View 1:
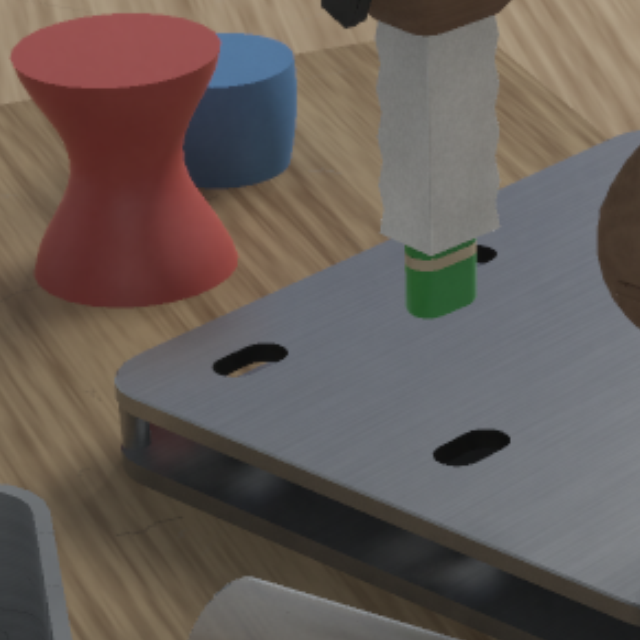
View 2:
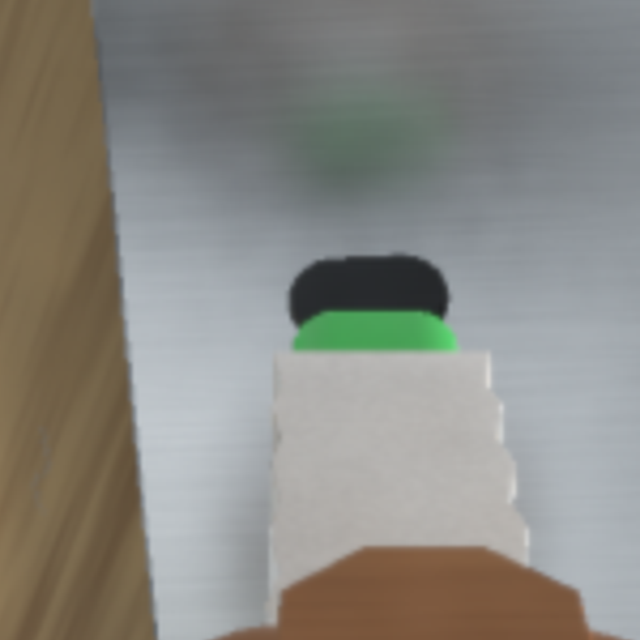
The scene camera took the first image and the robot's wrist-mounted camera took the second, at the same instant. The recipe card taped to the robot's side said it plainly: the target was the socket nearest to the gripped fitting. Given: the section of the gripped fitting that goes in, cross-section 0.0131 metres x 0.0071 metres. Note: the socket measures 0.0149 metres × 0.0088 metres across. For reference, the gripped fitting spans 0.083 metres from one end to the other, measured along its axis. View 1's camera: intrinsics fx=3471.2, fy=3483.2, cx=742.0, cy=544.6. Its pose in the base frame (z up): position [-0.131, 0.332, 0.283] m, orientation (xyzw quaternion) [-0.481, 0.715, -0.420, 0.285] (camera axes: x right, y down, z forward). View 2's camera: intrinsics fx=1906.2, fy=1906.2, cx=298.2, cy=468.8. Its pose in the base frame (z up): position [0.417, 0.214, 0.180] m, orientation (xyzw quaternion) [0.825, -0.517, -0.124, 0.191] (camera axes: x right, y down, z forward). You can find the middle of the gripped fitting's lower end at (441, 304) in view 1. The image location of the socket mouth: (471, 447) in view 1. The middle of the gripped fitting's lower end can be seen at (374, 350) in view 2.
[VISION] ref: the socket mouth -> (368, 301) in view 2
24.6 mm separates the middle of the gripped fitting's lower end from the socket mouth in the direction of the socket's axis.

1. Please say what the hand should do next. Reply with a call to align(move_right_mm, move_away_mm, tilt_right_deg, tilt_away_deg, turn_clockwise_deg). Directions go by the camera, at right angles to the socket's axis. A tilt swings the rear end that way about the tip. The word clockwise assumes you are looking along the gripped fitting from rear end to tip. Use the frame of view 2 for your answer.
align(-0.2, 5.5, 0, -2, -3)

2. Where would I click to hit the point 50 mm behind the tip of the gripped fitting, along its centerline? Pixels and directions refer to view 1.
(436, 16)

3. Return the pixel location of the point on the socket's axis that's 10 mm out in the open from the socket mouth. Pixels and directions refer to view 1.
(469, 393)

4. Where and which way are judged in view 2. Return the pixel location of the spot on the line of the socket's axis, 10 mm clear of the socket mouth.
(371, 343)

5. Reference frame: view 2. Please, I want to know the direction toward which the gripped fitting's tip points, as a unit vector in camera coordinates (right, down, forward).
[0.00, -0.48, 0.88]

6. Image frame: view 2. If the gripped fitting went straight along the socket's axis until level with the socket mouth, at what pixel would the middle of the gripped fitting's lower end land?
(366, 244)

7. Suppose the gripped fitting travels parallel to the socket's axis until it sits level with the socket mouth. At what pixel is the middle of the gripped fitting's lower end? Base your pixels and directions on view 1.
(447, 437)

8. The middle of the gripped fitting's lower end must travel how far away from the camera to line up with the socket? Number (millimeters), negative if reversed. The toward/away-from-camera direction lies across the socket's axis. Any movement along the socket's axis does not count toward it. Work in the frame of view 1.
-3.8
